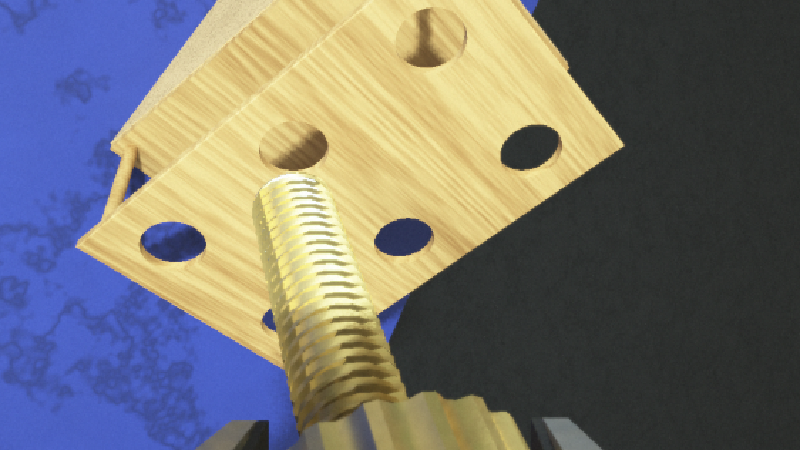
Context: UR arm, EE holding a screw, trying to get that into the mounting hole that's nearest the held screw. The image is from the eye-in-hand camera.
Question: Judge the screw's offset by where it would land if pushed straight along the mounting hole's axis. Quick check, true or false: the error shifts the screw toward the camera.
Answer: True

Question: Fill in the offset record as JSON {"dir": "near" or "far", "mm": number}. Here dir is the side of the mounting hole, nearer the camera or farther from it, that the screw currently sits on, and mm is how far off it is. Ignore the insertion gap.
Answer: {"dir": "near", "mm": 15.6}

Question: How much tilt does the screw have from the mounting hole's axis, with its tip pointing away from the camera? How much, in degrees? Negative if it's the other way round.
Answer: 3

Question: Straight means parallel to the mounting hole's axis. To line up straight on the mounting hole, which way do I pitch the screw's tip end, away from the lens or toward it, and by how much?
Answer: Toward the lens, 3°

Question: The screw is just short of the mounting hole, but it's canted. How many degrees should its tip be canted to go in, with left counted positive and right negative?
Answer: -9°

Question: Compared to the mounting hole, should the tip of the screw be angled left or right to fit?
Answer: Right.

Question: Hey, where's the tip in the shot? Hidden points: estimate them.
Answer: [292, 204]

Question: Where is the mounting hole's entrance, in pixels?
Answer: [294, 150]

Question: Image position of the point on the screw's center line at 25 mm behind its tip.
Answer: [312, 271]

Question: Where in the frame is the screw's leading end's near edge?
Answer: [291, 173]

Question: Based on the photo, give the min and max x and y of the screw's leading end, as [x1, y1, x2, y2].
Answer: [254, 172, 328, 234]

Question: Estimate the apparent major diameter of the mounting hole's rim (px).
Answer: 69

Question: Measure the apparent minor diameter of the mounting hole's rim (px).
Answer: 56

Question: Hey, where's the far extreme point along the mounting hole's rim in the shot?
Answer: [294, 177]

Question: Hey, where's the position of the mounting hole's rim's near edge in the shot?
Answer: [293, 121]

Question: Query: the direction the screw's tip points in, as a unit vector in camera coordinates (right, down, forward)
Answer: [-0.31, -0.50, 0.81]

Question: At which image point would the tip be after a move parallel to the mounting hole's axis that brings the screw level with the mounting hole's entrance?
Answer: [290, 107]

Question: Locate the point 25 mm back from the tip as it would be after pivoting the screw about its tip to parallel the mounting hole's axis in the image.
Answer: [293, 278]

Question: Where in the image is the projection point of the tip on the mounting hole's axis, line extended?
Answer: [296, 251]
